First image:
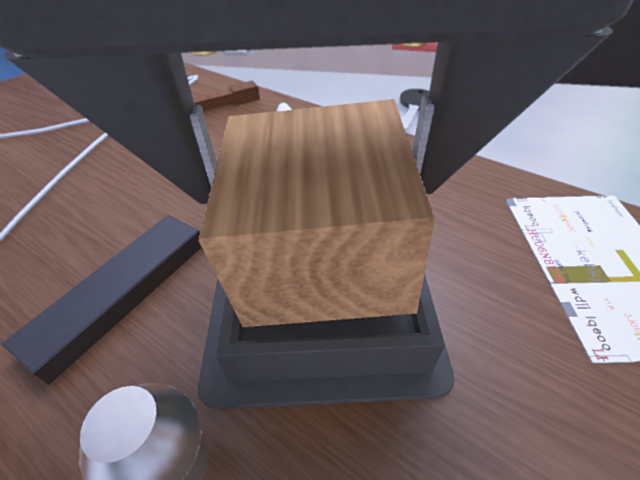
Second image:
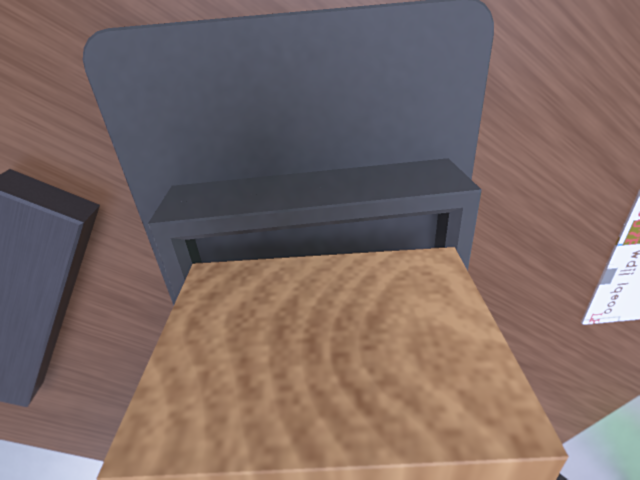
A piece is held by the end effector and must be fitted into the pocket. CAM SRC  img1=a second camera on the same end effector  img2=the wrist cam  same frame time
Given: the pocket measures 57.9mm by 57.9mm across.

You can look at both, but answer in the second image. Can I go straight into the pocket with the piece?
Not yet. Swing the piece's tail end 4° right, pivoting on its leading end. Then push it straight in.
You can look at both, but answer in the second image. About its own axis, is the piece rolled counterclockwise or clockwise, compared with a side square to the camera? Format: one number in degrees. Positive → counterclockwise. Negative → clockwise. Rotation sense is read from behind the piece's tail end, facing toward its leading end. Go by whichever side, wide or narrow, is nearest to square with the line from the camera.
2
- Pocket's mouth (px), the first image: (325, 262)
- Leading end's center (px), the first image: (325, 253)
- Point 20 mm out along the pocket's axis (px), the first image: (324, 222)
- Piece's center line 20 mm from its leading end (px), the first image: (319, 213)
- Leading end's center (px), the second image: (329, 343)
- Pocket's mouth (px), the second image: (327, 328)
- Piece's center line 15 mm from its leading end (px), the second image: (331, 399)
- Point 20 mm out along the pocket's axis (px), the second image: (336, 397)
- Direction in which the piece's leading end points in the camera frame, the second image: [-0.01, -0.55, 0.83]
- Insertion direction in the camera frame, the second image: [-0.08, -0.53, 0.85]
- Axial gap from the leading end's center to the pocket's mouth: 5 mm
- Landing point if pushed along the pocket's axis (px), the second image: (327, 328)
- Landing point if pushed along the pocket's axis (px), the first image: (325, 262)
